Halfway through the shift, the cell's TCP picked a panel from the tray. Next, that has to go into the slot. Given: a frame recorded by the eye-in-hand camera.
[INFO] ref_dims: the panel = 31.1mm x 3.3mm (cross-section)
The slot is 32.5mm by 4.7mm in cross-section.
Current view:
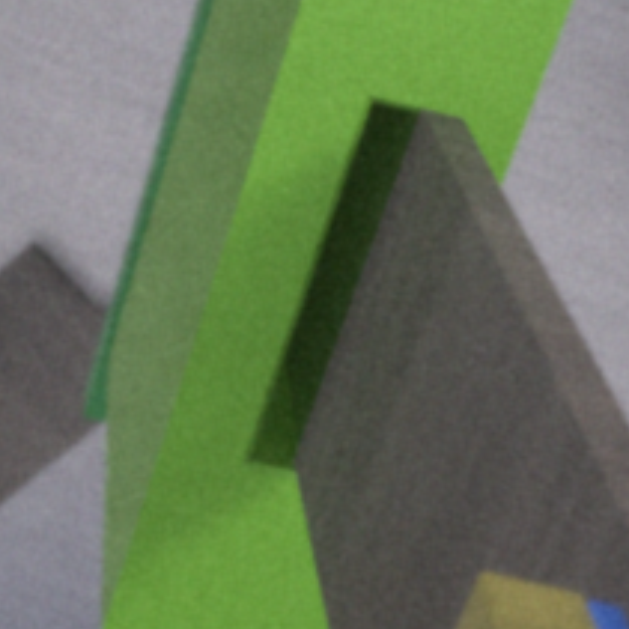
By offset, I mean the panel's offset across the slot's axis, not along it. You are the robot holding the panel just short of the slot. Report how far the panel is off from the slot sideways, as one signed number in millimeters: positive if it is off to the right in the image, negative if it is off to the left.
+3.0 mm
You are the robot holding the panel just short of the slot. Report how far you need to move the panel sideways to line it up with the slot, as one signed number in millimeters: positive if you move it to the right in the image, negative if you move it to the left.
-3.0 mm
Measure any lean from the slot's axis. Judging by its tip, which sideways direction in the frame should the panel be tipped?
Right
